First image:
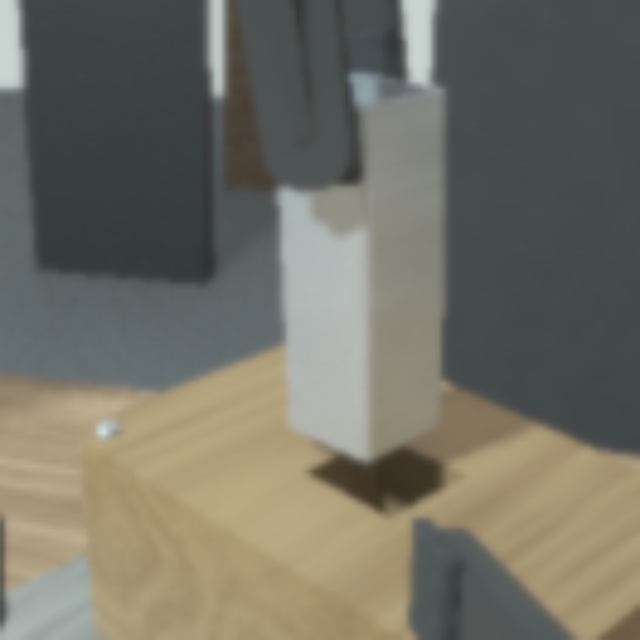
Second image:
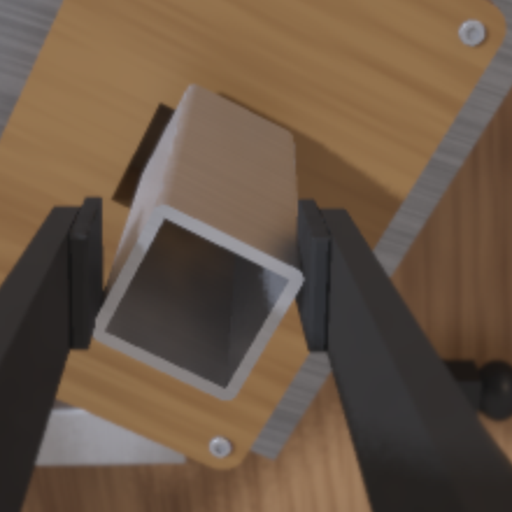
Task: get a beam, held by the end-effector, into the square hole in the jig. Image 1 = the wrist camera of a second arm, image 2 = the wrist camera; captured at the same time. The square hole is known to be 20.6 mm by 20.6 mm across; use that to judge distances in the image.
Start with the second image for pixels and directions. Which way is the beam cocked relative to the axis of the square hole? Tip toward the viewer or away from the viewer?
away
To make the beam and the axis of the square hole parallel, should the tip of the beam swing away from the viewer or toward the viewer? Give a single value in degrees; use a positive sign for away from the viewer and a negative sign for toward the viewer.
-3
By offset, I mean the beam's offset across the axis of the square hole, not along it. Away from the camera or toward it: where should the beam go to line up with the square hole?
Away from it
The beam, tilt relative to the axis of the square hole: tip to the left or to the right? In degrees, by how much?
right, 1 degree
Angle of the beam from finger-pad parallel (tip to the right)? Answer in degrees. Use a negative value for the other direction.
3
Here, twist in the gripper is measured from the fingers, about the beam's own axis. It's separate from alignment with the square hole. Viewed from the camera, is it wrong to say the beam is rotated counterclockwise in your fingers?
Yes
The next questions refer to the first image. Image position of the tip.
(364, 423)
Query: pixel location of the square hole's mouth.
(385, 474)
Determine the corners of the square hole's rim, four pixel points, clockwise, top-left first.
(303, 471), (381, 434), (467, 476), (389, 518)
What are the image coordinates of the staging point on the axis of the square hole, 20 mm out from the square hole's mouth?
(392, 371)
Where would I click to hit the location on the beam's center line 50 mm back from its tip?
(361, 149)
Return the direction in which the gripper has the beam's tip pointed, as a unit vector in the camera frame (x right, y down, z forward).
[0.06, 0.84, 0.53]
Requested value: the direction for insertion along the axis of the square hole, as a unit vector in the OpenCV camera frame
[0.01, 0.84, 0.55]
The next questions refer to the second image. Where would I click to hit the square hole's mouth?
(187, 177)
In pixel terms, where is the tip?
(216, 158)
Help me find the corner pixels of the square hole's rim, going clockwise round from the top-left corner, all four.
(160, 102), (265, 153), (213, 248), (110, 199)
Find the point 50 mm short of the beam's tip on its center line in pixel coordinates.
(200, 273)
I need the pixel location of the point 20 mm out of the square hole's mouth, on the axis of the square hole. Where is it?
(179, 221)
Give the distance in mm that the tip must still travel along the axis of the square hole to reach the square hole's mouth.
6 mm
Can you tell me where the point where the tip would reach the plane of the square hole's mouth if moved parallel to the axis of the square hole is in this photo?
(218, 146)
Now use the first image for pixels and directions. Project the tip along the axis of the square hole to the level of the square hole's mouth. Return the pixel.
(362, 453)
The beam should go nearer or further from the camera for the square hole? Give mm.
Nearer, 7 mm.
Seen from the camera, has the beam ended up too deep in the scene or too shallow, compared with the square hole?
Too deep
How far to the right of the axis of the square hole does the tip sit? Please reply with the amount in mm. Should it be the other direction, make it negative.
-4
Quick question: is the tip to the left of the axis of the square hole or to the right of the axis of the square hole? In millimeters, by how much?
left, 4 mm
